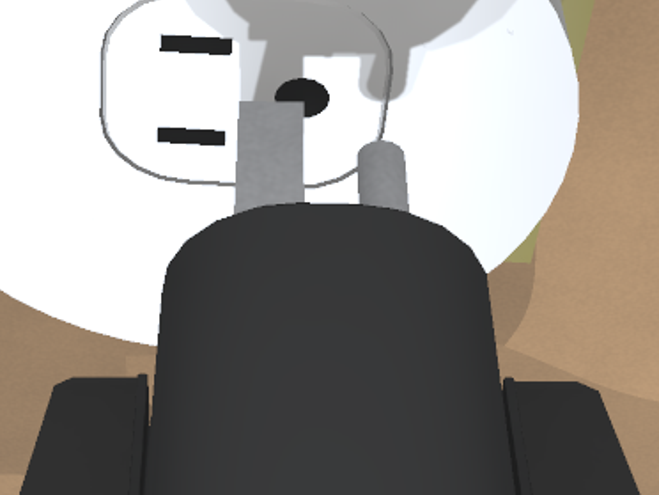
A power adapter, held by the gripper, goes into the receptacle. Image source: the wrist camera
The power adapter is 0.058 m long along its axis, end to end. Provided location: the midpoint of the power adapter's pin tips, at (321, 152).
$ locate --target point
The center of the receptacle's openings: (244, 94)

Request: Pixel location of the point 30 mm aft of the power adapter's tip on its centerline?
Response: (326, 412)
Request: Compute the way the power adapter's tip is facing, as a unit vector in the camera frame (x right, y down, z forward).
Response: [0.03, -0.57, 0.82]
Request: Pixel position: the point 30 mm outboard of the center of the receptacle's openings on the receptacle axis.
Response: (234, 341)
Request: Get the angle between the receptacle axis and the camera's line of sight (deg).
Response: 44°
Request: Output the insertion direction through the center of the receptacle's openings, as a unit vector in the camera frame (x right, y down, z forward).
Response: [0.03, -0.58, 0.82]
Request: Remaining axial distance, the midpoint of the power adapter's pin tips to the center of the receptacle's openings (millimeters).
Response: 5 mm
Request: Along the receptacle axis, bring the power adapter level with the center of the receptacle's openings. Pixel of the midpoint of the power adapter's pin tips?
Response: (320, 117)
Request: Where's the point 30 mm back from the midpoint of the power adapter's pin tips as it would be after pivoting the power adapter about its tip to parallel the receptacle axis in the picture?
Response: (326, 414)
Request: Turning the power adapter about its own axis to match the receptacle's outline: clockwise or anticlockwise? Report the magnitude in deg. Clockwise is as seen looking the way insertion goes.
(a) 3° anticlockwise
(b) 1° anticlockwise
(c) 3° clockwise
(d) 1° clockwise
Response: c
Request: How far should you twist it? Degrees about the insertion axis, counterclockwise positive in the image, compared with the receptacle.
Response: -3
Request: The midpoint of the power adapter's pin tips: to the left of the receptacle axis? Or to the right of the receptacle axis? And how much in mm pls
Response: Right, 8 mm
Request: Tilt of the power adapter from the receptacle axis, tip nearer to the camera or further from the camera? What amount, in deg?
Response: Further, 1°
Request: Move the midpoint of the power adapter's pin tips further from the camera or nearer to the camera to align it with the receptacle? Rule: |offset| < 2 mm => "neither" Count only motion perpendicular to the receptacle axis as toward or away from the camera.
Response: Nearer
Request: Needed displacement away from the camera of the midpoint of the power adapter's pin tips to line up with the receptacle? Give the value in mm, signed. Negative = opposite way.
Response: -3
